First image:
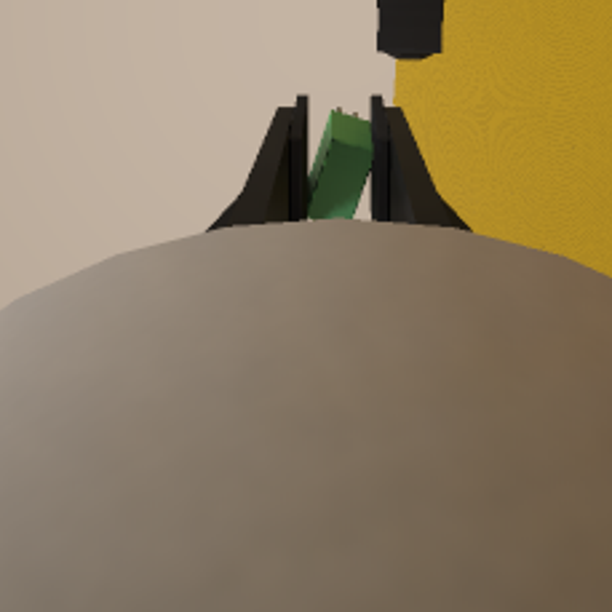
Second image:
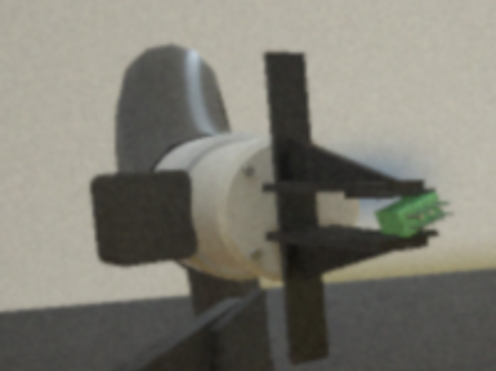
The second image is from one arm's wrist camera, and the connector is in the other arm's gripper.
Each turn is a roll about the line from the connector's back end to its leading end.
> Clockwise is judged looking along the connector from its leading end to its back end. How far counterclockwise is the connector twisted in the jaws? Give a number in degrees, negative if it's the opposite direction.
18

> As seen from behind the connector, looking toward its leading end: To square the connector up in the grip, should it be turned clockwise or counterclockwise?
Counterclockwise

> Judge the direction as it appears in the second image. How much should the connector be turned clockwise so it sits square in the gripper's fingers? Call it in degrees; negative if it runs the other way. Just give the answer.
18
